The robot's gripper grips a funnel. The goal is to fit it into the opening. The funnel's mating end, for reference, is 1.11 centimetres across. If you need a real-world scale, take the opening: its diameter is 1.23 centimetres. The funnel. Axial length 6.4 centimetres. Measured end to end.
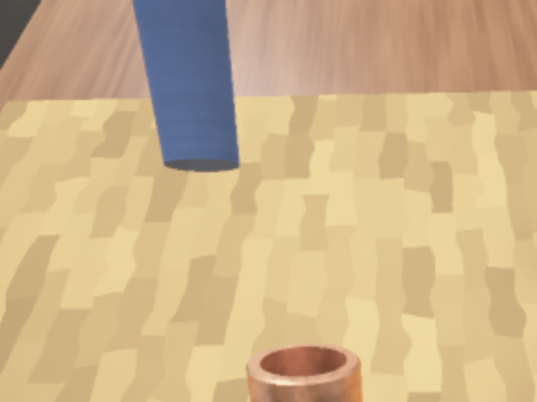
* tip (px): [202, 165]
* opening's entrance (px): [303, 360]
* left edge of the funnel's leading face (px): [163, 165]
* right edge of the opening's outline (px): [346, 357]
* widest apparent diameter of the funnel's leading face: 77 px
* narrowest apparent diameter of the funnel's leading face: 14 px
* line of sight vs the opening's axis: 70°
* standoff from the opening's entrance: 25.3 mm
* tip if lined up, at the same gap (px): [285, 168]
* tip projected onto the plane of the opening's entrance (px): [232, 357]

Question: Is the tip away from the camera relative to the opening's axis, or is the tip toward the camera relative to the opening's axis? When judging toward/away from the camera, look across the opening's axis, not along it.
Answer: away

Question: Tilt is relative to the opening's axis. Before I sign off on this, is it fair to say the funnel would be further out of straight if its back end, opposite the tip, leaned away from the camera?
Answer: Yes

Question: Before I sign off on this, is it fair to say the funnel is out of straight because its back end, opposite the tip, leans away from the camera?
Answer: Yes
